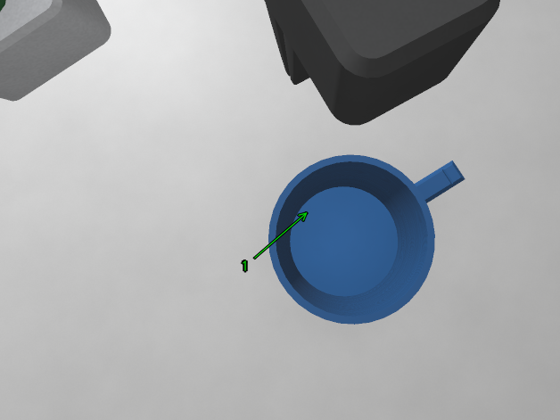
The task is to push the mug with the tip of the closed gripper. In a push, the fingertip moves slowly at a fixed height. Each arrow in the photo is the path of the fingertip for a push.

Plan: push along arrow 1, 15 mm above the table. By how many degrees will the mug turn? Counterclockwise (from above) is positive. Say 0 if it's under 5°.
-17
